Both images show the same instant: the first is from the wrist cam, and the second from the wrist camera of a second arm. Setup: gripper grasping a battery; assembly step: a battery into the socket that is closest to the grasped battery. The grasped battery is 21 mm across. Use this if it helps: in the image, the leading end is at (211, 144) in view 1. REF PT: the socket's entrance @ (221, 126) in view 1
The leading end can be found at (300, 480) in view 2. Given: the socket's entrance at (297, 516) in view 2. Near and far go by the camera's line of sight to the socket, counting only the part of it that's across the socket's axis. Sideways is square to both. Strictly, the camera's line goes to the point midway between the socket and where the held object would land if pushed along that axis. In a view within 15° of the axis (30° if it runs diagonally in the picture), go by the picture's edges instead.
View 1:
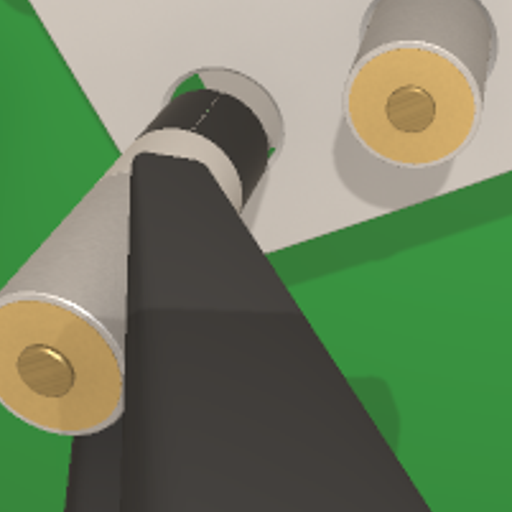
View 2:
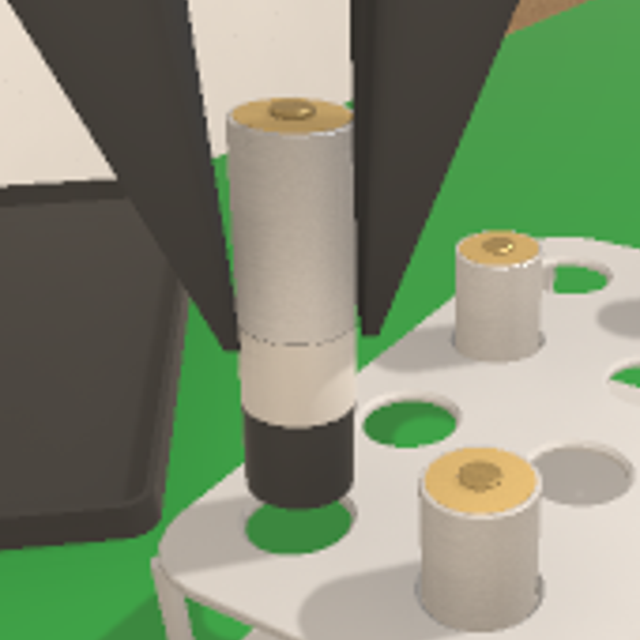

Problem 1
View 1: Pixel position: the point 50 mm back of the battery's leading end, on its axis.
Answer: (107, 287)
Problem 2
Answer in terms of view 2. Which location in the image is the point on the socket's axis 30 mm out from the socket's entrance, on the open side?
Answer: (282, 388)
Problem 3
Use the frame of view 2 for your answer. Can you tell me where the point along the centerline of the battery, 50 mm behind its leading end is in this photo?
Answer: (294, 235)
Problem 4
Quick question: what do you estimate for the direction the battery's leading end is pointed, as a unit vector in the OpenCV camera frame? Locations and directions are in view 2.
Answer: [-0.04, 0.82, 0.57]
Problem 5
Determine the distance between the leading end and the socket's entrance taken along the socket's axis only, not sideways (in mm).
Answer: 9 mm
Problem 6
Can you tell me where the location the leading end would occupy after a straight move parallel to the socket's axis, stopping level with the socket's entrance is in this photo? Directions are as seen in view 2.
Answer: (304, 517)
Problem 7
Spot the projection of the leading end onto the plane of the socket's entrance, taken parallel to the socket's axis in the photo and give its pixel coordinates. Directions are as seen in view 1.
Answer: (225, 121)
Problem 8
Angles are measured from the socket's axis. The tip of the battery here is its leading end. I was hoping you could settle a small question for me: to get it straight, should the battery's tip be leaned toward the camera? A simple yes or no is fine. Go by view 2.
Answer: No
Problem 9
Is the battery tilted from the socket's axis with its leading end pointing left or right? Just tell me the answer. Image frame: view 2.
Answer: left
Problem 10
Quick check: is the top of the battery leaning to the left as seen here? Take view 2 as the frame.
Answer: No.
